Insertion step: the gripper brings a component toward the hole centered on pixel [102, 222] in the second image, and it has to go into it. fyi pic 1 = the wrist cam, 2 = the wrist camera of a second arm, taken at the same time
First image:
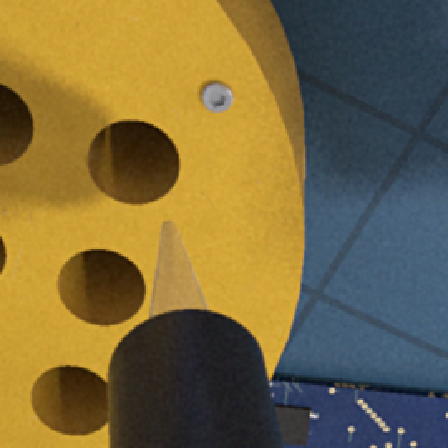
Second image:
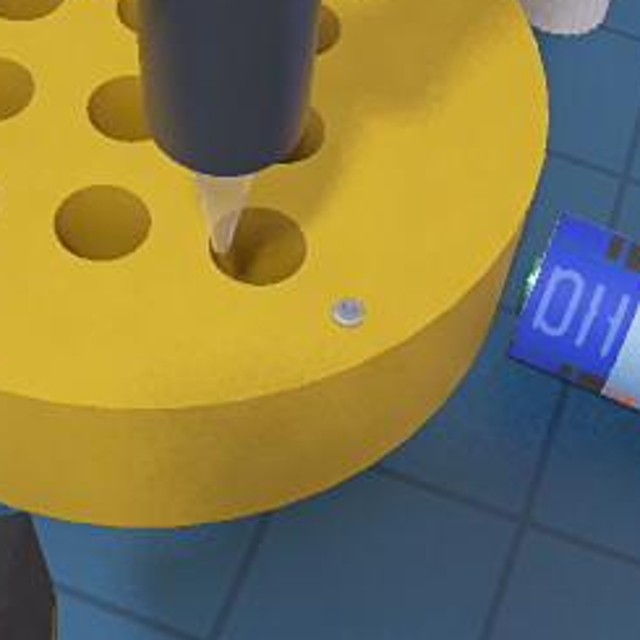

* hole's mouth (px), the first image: (101, 287)
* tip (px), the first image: (168, 226)
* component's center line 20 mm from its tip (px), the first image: (177, 299)
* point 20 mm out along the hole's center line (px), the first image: (80, 357)
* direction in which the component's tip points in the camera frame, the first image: [-0.10, -0.43, 0.90]
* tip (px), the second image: (221, 246)
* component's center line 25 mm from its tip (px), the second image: (224, 156)
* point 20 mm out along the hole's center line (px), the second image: (97, 134)
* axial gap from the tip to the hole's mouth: 8.7 mm
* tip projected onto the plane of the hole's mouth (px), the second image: (219, 282)
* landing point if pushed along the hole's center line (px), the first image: (174, 200)
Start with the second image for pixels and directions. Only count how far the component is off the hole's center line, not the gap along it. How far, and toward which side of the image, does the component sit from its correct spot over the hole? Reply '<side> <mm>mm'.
right 17.1mm
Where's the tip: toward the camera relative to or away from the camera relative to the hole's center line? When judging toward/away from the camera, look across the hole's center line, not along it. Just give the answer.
toward
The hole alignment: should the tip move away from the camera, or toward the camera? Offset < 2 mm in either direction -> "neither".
away
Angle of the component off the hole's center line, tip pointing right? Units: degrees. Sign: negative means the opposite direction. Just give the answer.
1
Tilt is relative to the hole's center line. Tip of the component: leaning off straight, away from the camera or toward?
Away
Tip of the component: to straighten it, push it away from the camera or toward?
Toward
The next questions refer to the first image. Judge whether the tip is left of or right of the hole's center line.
right
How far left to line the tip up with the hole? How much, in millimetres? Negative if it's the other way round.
7.6
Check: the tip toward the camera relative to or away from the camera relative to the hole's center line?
toward
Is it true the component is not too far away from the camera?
Yes
